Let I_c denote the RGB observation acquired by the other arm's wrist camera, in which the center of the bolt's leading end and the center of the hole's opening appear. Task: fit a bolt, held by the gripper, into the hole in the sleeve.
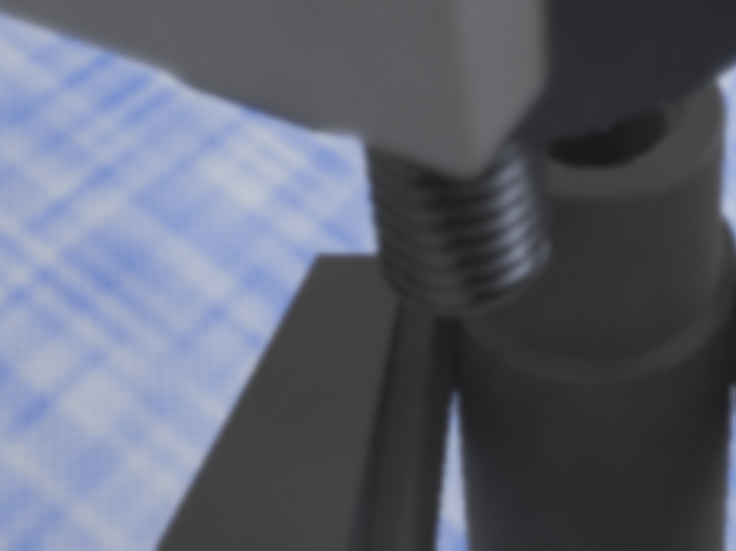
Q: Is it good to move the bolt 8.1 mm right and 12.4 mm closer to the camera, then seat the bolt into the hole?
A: Not yet. That move goes the wrong way. Tilt the bolt's rear end 4 deg farther from the camera, pivoting on its tip. Shift the bolt 8.1 mm right and 12.4 mm farther from the camera. Then slide it straight in.
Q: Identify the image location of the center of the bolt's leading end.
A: (464, 249)
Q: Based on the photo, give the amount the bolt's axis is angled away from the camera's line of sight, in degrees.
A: 40 deg
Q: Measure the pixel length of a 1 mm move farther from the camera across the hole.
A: 10.4
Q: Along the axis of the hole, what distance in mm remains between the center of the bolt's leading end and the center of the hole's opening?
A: 0.4 mm
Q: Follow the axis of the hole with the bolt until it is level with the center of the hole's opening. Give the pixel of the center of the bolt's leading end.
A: (464, 254)
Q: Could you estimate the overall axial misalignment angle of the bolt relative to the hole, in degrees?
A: 4 deg
